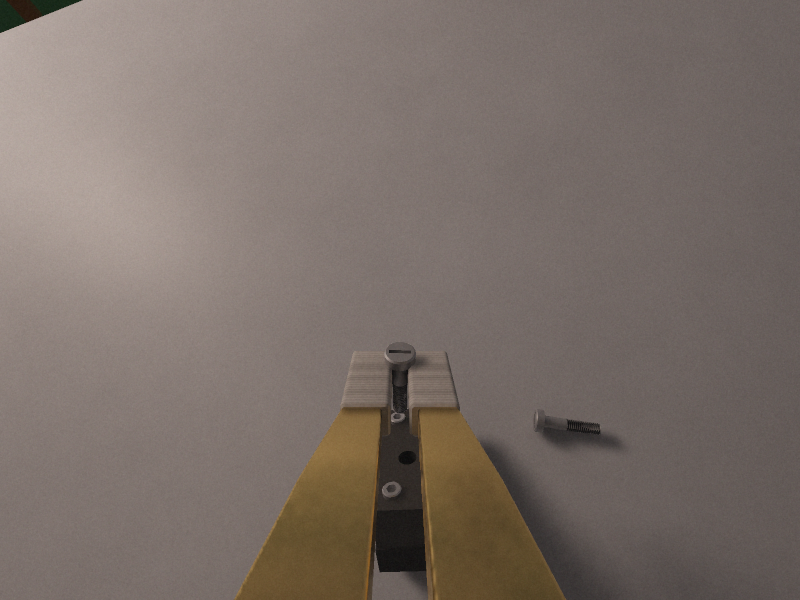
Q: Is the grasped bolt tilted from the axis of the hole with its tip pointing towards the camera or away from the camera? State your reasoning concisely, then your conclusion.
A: Tip at [399, 408]
20 mm back along its center line: [399, 354]
If it were straight, that would be at [391, 343]
The difference has a component of 9.8 px towards the camera
At about 2.09 px/mm, that's 9.8 / 2.09 = 4.7 mm
Its tail end leans asin(4.7 / 20) = 14° that way, so its tip points away from the camera
So: Away
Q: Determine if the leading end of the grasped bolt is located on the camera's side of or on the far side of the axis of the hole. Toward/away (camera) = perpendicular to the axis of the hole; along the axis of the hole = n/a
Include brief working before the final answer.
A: Tip at [399, 408], hole at [407, 457]
Gap along the axis ≈ 20.5 mm
Pushed straight in, it lands at [407, 465]
Its miss has a component of 8.4 px towards the camera
Scale that way ≈ 2.57 px/mm
Offset = 8.4 / 2.57 = 3.3 mm
So: Camera's side
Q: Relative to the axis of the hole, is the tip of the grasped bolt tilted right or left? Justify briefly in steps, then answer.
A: Tip at [399, 408]
20 mm back along its center line: [399, 354]
If it were straight, that would be at [391, 343]
The difference has a component of 7.2 px right
At about 4.1 px/mm, that's 7.2 / 4.1 = 1.8 mm
Its tail end leans asin(1.8 / 20) = 5° that way, so its tip points left
So: Left
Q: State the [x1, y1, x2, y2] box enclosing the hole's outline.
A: [398, 450, 416, 464]
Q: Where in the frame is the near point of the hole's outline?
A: [408, 464]
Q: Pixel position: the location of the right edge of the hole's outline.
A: [416, 456]
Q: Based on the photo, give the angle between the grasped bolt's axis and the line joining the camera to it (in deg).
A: 39
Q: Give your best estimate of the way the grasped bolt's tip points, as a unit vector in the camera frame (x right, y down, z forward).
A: [0.00, 0.79, 0.61]
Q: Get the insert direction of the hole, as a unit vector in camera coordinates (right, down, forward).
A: [0.11, 0.90, 0.41]
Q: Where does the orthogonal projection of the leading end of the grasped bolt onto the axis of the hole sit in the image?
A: [399, 400]
